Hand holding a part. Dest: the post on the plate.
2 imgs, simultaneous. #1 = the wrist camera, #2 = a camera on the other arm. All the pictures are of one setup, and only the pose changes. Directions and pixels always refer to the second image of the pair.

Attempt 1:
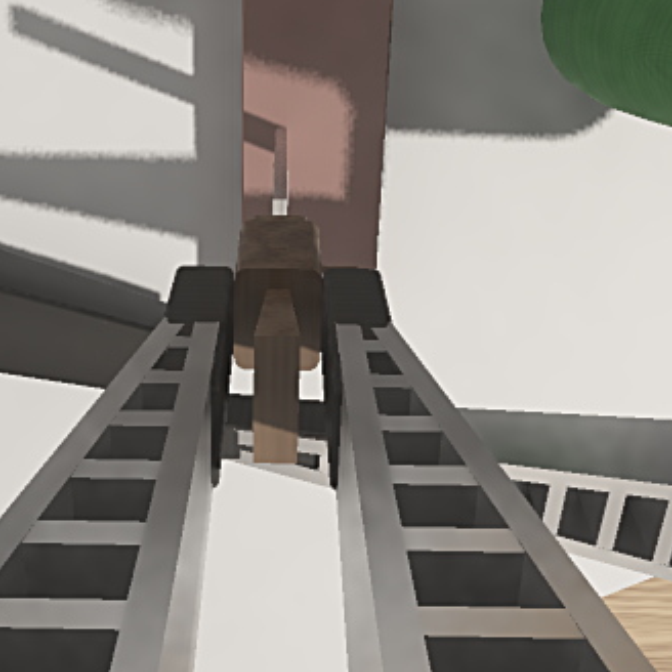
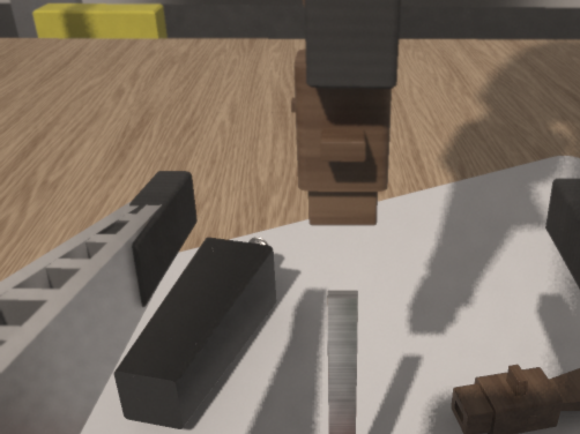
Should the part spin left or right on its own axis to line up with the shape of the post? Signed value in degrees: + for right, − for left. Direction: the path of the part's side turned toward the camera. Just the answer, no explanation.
0

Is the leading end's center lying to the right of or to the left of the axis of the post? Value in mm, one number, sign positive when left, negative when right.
0.0

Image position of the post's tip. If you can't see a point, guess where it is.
[342, 294]

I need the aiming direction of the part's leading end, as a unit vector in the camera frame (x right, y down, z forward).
[-0.02, 0.87, 0.49]

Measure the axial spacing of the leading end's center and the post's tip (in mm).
19.4

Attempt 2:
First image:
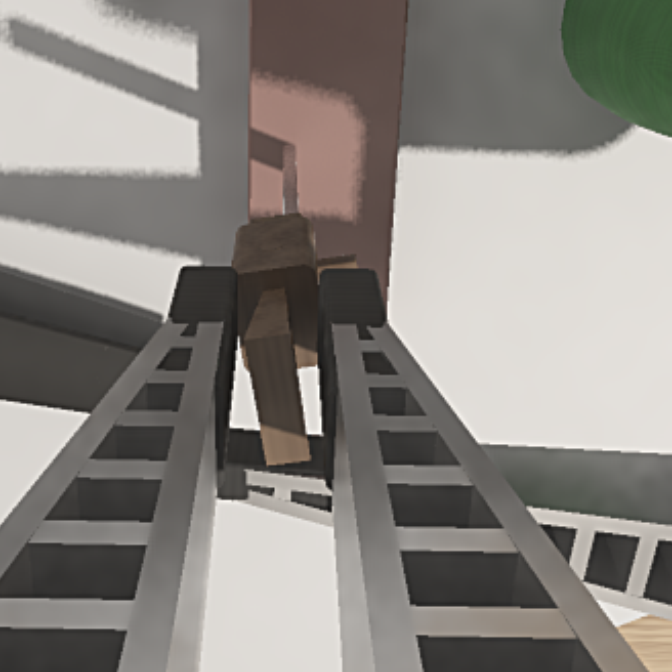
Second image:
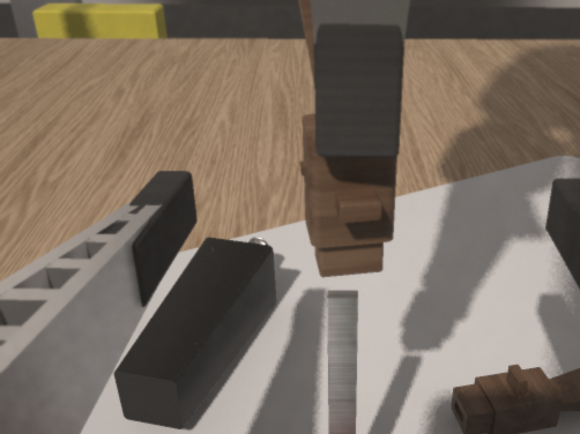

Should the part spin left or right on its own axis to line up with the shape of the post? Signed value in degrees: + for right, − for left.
-10

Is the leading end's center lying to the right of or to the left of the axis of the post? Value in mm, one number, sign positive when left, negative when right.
-1.1

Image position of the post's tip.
[342, 294]

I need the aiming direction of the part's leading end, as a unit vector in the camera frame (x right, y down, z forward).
[-0.02, 0.87, 0.49]

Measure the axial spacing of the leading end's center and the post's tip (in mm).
6.7

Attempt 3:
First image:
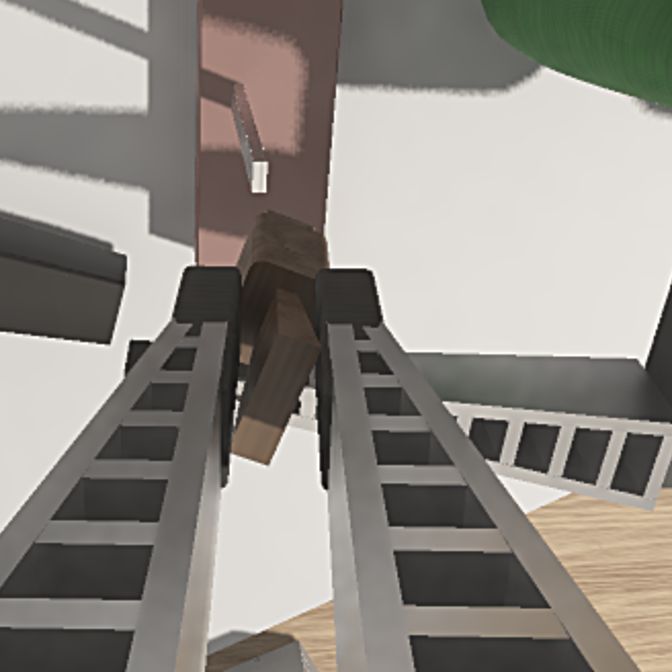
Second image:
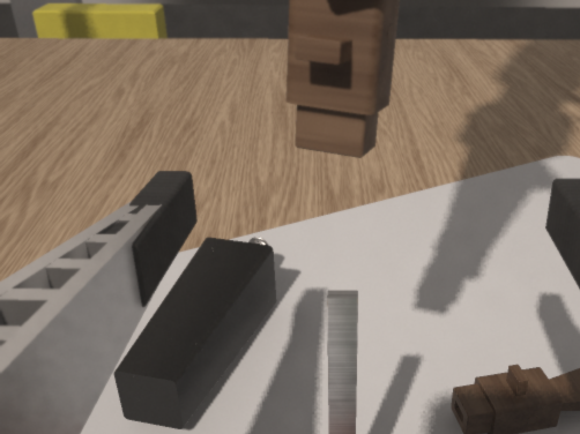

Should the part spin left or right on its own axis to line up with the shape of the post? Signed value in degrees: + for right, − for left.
18

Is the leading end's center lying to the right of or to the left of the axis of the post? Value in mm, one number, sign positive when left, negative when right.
1.4

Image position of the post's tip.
[342, 294]

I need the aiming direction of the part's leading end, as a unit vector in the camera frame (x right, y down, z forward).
[-0.09, 0.92, 0.38]

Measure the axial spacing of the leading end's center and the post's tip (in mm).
33.8

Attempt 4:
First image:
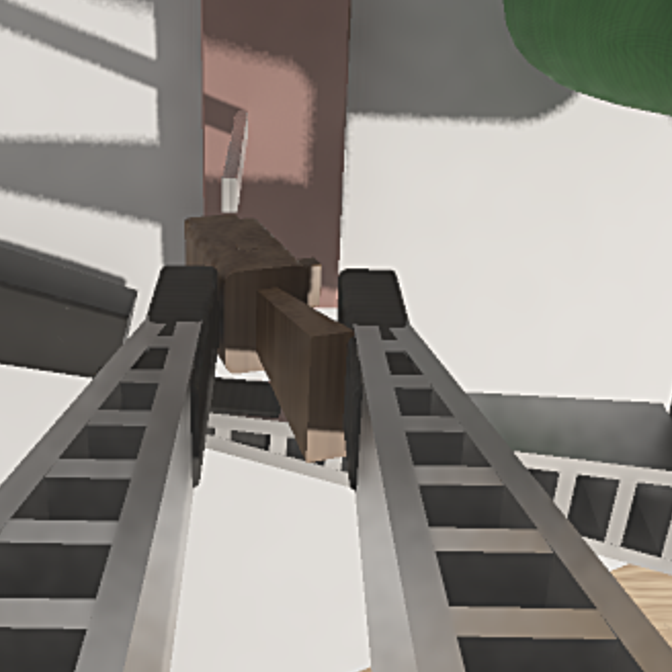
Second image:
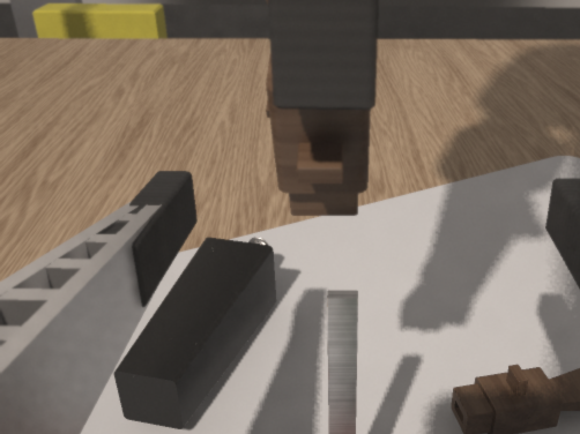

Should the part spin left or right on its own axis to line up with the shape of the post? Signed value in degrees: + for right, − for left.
0

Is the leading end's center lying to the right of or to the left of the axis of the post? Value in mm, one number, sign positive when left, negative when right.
3.6

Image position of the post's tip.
[342, 294]

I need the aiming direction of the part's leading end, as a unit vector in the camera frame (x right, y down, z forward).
[-0.03, 0.66, 0.76]

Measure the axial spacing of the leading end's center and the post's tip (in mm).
21.8

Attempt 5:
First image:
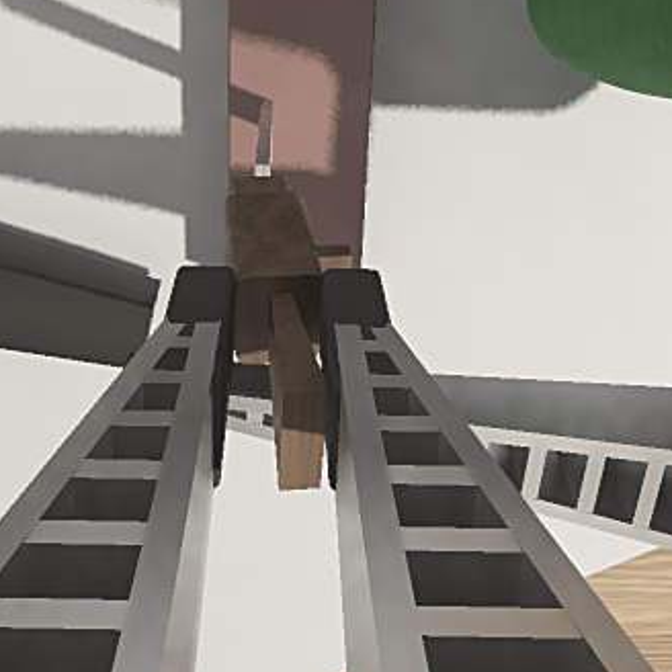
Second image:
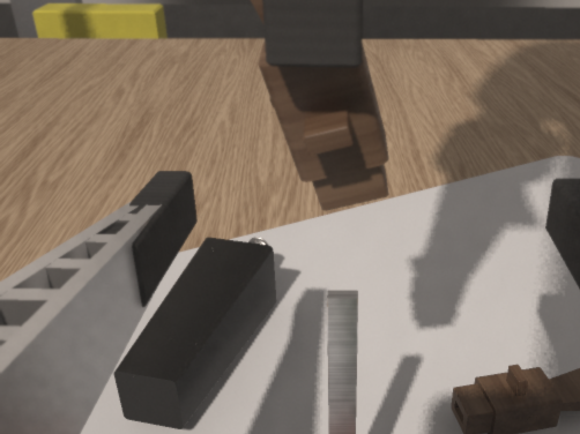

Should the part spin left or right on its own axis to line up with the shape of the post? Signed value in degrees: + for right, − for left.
0

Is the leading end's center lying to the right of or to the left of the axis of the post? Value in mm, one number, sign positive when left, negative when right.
-2.3

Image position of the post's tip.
[342, 294]

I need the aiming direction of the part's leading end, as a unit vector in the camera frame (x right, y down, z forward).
[0.23, 0.77, 0.60]

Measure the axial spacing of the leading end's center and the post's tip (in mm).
24.6

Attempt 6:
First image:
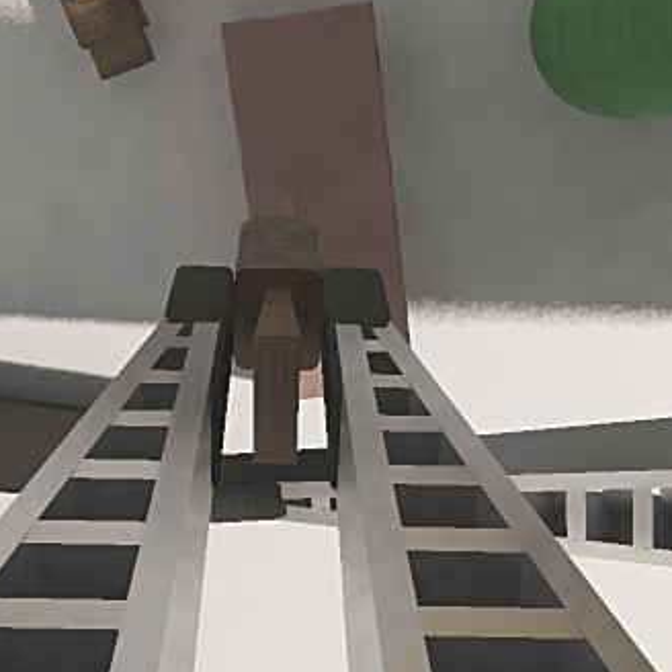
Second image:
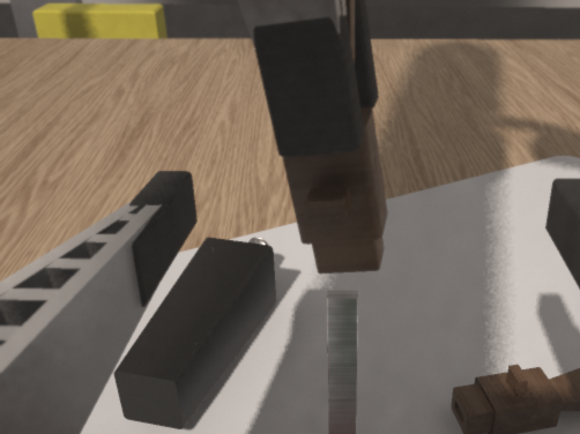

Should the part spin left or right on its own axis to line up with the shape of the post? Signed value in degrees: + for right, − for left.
9

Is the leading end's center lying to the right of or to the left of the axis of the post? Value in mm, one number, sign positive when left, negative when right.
-1.9

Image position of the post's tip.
[342, 294]

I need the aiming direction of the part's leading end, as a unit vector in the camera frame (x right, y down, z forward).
[0.14, 0.87, 0.47]

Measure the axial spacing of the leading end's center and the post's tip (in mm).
7.3
